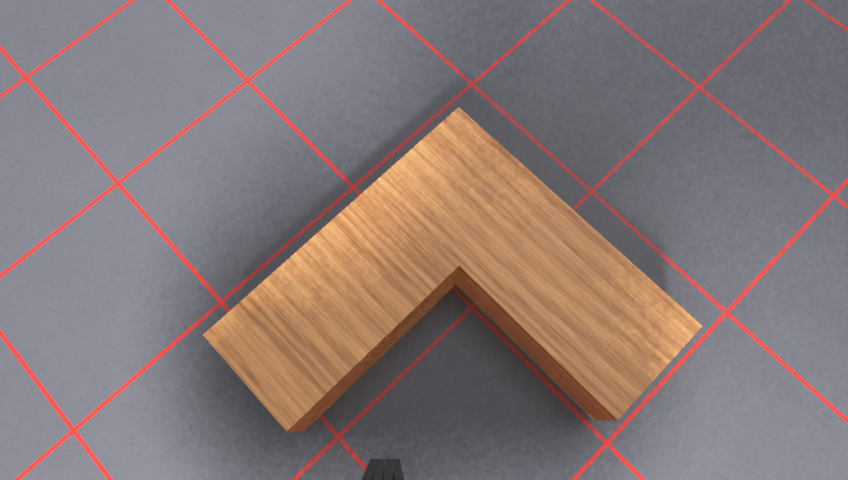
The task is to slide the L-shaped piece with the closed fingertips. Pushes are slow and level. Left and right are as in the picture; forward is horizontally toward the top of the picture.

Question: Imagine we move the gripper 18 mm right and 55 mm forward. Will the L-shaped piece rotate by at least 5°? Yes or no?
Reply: No
